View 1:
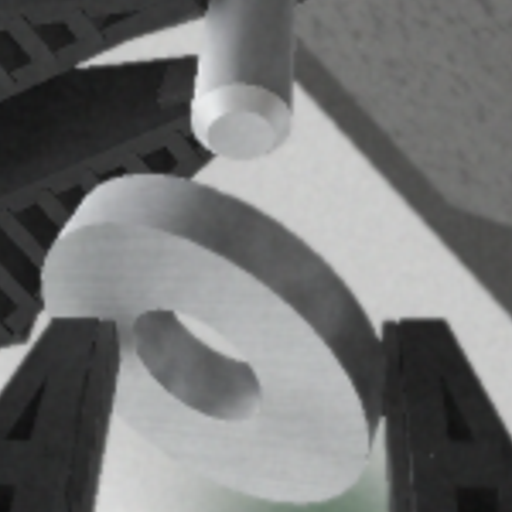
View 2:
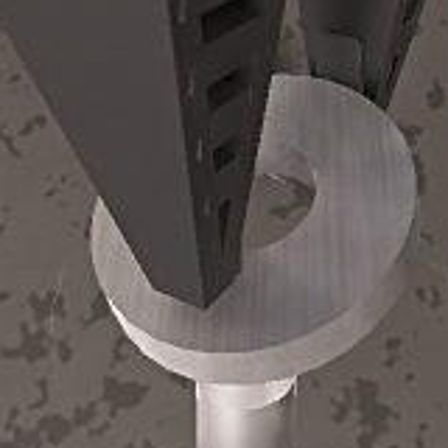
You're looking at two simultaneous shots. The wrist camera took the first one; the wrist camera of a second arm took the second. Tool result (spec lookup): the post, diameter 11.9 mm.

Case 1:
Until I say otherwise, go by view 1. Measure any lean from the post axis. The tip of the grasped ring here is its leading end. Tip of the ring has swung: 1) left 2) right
2
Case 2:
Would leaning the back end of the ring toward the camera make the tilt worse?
No
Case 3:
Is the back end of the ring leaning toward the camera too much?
No
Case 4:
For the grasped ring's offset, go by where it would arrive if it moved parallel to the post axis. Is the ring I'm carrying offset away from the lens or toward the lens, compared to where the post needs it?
It's offset away from the lens.
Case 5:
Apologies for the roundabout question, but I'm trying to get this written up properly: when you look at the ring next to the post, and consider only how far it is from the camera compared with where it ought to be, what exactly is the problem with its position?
It's too far from the camera
